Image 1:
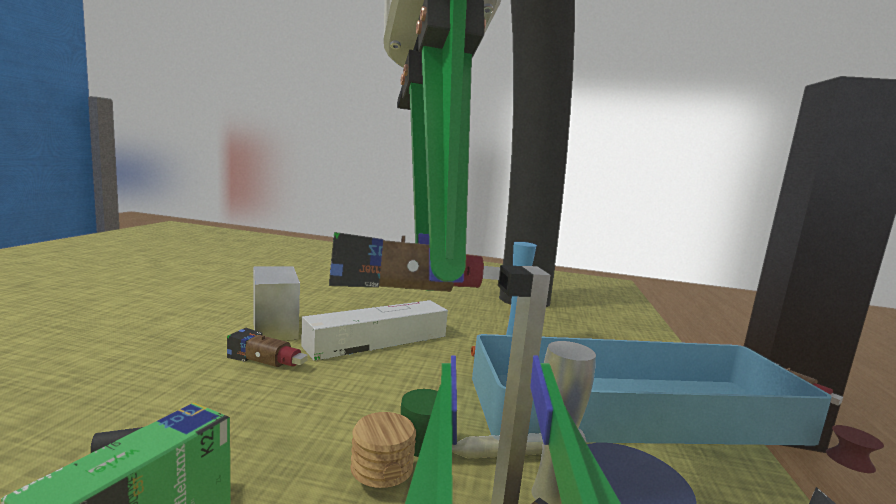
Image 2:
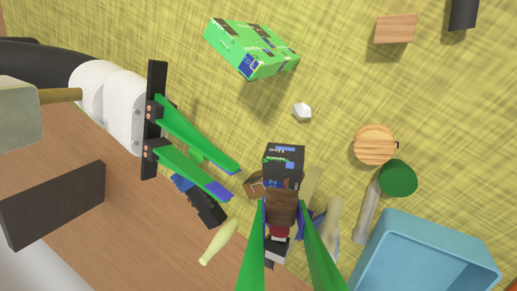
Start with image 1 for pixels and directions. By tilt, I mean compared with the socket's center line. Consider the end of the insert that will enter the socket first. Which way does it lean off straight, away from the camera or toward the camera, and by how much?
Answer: Away from the camera, 2.0°

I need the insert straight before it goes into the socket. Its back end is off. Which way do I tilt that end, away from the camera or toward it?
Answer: Away from the camera.

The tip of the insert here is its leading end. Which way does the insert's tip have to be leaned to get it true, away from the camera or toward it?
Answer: Toward

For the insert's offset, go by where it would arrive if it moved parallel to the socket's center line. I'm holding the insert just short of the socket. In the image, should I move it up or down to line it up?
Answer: down

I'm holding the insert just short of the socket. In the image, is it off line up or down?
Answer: up

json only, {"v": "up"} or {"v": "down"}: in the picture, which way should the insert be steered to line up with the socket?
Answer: {"v": "down"}

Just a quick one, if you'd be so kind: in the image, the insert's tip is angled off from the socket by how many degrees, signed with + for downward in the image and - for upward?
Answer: +2.7°

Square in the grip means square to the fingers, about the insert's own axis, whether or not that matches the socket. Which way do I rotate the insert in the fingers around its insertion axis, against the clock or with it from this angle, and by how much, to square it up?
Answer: Against the clock, 11.6°

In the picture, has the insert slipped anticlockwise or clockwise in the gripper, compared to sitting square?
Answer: clockwise

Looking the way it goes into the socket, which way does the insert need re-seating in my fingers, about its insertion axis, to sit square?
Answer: Counterclockwise

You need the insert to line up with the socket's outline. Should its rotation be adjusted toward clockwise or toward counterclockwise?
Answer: It should be adjusted toward clockwise.
